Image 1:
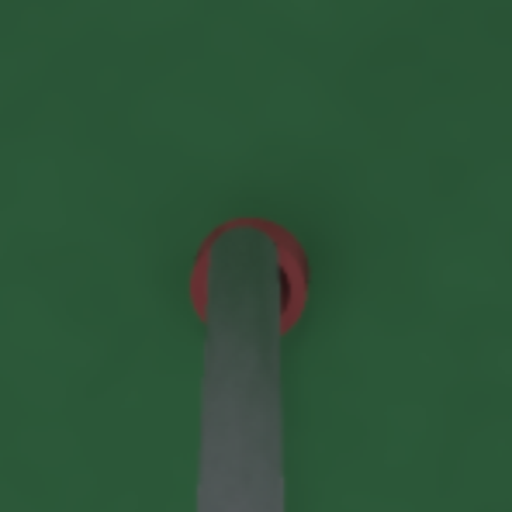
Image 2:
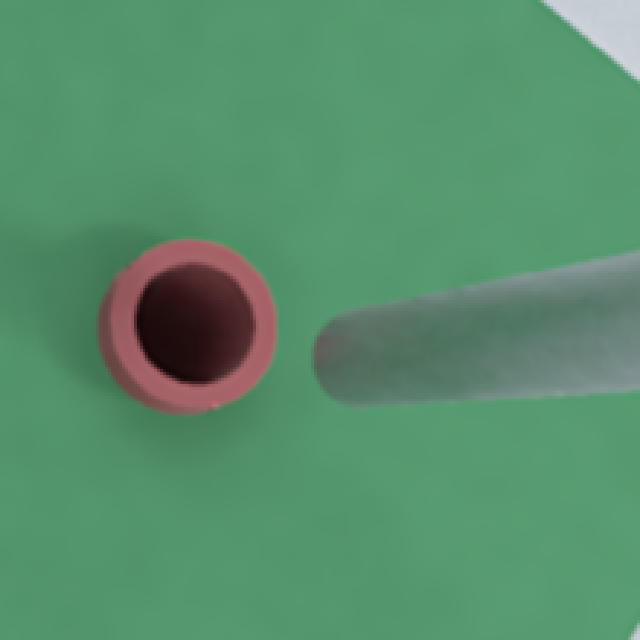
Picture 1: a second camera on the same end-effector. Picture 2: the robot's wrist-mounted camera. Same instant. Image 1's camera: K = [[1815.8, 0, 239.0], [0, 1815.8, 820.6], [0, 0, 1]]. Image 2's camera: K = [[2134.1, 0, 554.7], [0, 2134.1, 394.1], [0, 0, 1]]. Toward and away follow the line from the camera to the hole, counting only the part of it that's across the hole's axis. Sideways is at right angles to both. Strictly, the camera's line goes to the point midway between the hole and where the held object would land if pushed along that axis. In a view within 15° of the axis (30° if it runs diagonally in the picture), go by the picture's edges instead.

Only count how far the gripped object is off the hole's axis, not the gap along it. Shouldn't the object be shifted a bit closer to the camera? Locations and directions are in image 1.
No
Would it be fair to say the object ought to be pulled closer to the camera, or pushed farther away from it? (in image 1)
pushed
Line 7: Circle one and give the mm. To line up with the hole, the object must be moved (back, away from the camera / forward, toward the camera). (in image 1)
Back, away from the camera, 7.6 mm
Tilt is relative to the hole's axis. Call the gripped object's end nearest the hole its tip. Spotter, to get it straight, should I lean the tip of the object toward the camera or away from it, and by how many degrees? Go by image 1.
Toward the camera, 2°
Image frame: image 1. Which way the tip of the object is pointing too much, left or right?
It points too much to the left.
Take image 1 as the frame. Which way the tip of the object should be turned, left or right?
It should be turned to the right.
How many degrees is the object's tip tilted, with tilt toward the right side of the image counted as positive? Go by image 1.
-5°
